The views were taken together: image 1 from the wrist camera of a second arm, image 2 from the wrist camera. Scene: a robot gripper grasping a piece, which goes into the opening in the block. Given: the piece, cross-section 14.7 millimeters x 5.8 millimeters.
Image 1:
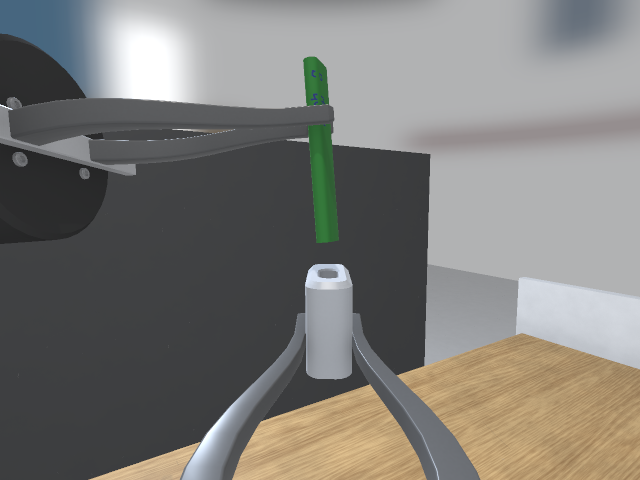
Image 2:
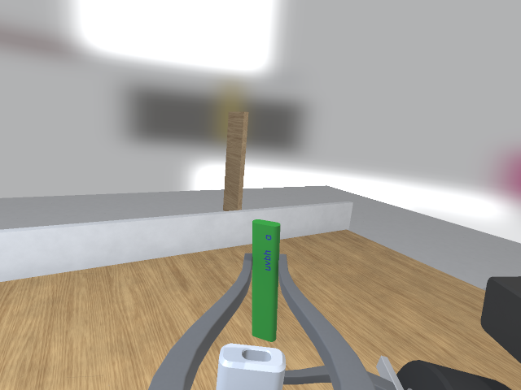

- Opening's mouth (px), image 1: (328, 273)
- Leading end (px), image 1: (328, 241)
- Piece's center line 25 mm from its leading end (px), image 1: (323, 179)
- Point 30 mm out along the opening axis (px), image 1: (328, 200)
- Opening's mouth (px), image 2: (257, 354)
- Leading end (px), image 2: (263, 335)
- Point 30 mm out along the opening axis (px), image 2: (262, 309)
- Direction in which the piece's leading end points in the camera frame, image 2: [-0.01, 0.96, 0.29]
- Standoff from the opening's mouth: 13.5 mm
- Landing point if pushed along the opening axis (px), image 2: (261, 355)
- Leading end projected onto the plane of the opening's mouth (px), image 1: (328, 274)
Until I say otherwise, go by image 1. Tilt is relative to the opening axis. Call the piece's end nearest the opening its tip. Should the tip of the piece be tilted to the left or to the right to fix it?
The tip should be tilted to the left.
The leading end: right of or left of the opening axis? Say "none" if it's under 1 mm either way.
none
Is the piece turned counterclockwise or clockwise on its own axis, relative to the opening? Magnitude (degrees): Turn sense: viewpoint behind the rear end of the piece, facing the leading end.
21.0° clockwise
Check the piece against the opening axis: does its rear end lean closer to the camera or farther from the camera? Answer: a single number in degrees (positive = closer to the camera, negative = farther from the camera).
-5.3
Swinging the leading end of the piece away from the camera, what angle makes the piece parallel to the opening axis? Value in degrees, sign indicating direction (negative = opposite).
5.3
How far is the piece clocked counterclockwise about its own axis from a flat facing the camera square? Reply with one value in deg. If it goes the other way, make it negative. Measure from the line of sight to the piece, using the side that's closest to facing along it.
-21.0
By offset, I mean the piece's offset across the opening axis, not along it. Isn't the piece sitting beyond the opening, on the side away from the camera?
No
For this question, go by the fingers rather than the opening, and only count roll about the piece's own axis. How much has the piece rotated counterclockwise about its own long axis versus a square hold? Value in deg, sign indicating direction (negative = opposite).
-21.0
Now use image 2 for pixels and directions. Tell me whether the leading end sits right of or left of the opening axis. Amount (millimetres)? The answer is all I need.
2.5 mm right
